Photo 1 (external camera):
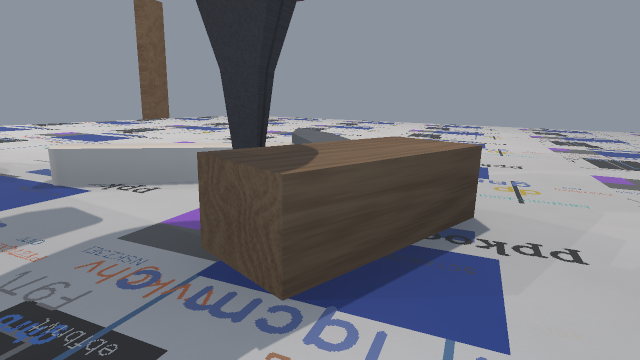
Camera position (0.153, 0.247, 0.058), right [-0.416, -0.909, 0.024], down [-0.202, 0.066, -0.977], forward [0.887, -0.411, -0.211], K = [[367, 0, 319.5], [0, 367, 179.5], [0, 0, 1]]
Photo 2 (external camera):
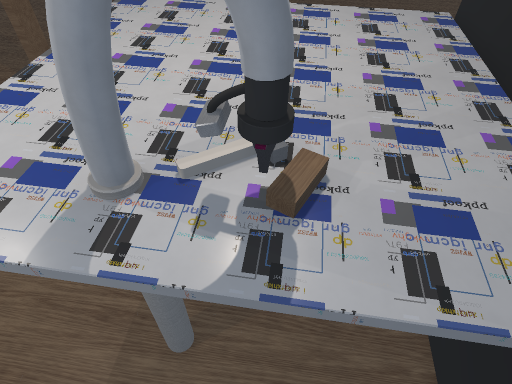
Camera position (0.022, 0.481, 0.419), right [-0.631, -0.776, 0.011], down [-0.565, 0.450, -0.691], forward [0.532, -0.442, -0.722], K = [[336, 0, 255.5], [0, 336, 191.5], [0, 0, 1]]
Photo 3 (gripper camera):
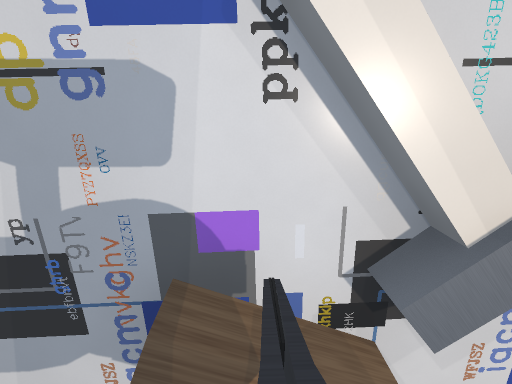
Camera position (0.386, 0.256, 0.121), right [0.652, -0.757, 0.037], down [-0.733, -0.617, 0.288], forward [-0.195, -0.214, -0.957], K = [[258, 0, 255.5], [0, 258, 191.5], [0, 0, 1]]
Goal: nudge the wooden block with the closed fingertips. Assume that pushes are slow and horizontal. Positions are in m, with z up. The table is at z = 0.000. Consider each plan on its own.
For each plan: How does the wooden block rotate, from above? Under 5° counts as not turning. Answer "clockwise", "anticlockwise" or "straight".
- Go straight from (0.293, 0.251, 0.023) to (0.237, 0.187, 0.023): anticlockwise
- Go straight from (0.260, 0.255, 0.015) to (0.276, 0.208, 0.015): straight
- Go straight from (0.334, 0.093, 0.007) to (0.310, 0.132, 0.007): straight
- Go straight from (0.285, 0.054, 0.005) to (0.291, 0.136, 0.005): straight
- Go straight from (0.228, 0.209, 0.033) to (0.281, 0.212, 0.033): clockwise
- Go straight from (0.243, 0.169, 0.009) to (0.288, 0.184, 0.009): clockwise
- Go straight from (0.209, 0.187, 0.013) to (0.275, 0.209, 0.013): clockwise
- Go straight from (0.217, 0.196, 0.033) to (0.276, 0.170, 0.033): clockwise
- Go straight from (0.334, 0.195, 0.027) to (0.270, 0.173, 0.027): anticlockwise
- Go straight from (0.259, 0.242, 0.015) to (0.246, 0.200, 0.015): anticlockwise
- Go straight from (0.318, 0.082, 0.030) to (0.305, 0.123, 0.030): straight
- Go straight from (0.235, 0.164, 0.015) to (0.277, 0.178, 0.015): clockwise
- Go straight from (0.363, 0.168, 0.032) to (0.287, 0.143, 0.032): clockwise
